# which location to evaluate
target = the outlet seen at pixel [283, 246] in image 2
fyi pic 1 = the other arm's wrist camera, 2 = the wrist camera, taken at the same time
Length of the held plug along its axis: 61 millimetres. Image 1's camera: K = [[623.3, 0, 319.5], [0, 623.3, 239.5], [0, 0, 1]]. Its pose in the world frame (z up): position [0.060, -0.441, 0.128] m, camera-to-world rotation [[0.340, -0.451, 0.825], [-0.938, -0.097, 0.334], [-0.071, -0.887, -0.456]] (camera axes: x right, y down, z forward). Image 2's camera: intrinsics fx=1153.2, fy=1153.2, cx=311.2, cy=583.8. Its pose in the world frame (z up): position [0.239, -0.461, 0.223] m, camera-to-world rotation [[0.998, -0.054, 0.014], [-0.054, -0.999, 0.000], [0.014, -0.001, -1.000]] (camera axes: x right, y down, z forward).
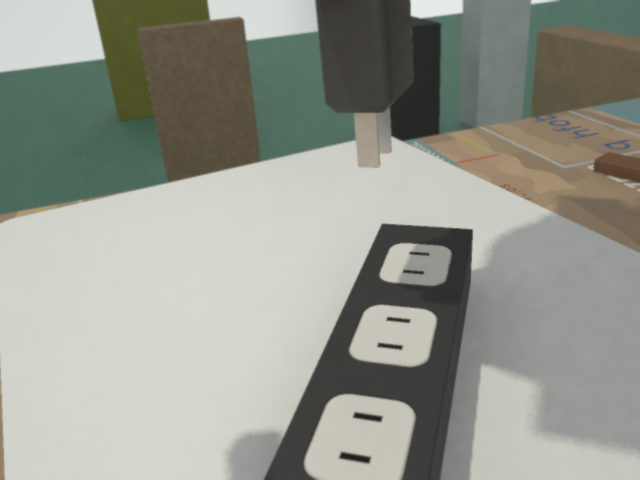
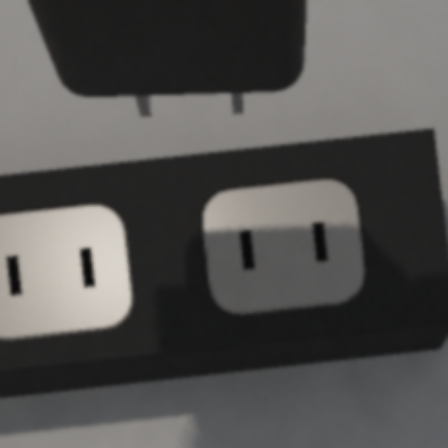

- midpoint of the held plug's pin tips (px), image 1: x=375, y=159
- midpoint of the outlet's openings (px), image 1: x=416, y=262
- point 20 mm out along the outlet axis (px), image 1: x=416, y=208
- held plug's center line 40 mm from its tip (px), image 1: x=366, y=17
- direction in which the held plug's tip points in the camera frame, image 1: [0.10, 0.90, 0.43]
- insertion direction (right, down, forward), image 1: [0.07, 0.89, 0.46]
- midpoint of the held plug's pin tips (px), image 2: x=191, y=94
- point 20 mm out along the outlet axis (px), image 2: x=282, y=208
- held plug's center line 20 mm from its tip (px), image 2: x=178, y=17
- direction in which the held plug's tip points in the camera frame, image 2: [-0.03, 0.04, 1.00]
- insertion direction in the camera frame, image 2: [-0.01, 0.00, 1.00]
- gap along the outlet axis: 40.3 mm
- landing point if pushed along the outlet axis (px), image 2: x=212, y=193
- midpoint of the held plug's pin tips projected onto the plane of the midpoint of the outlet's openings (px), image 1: x=379, y=276
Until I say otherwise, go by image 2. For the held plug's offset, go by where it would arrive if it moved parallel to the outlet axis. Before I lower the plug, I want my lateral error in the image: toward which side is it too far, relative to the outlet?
The left.
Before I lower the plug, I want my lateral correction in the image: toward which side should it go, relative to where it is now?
The right.
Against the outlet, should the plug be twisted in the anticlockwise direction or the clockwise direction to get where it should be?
anticlockwise
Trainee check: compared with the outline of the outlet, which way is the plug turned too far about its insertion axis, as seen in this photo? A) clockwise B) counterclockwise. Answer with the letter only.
A
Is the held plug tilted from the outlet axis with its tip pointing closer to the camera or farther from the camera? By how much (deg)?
closer, 2°
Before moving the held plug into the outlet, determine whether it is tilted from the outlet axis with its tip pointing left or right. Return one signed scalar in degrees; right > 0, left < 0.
-1
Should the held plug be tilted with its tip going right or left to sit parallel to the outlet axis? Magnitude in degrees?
right, 1°
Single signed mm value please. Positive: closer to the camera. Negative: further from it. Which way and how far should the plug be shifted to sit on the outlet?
10.5
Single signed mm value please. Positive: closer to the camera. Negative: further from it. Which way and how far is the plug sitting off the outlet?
-10.5
